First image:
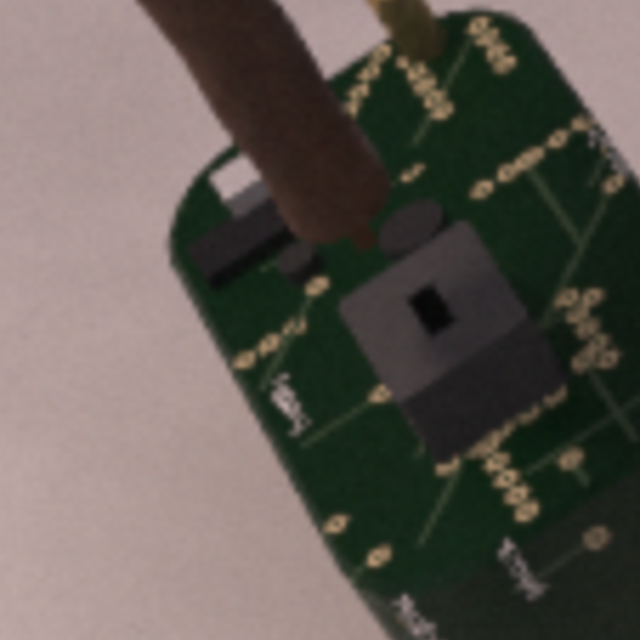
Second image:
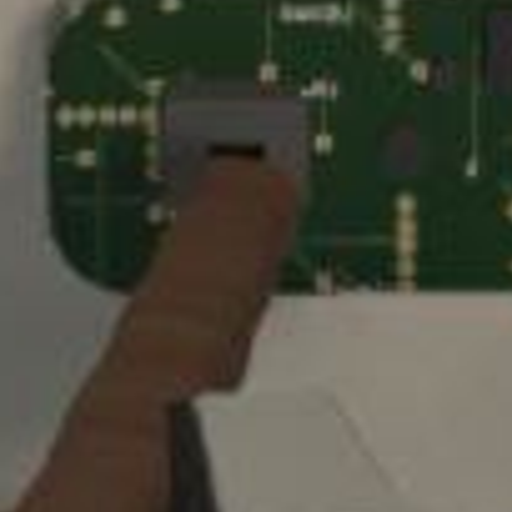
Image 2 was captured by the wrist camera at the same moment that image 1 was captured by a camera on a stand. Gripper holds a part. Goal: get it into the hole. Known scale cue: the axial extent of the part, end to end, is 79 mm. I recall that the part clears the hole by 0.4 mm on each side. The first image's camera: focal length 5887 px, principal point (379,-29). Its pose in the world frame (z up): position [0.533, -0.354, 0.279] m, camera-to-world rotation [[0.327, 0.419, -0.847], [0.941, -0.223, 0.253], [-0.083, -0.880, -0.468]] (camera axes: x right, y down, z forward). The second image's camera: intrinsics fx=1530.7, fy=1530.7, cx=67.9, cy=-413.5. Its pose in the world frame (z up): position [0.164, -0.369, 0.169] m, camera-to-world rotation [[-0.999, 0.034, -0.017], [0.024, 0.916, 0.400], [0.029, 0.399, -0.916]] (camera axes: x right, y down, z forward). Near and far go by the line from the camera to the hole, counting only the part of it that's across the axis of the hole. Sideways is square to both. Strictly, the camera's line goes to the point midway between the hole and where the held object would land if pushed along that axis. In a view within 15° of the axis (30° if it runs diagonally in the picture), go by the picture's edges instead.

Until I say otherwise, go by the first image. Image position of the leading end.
(355,223)
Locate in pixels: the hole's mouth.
(431,310)
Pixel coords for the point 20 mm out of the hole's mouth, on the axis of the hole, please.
(312,136)
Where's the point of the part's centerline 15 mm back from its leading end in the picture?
(289,123)
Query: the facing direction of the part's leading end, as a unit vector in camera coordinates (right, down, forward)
[0.34, 0.55, 0.76]
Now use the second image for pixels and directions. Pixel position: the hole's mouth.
(236,154)
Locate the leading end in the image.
(256,178)
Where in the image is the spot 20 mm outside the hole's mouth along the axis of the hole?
(264,222)
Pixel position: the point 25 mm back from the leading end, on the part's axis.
(212,276)
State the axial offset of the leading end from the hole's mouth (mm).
10.5
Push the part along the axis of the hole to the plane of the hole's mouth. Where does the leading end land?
(242,145)
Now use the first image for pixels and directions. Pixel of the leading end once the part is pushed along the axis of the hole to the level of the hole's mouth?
(417,313)
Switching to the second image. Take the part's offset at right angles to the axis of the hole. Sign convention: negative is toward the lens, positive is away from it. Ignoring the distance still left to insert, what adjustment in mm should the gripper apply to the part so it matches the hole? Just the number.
0.8
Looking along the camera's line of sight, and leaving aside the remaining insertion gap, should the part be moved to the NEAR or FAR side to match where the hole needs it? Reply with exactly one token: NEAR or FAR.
FAR
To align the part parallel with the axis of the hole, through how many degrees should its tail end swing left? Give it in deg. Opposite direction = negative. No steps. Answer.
-17
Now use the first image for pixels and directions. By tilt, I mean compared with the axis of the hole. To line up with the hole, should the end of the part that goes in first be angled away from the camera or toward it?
toward
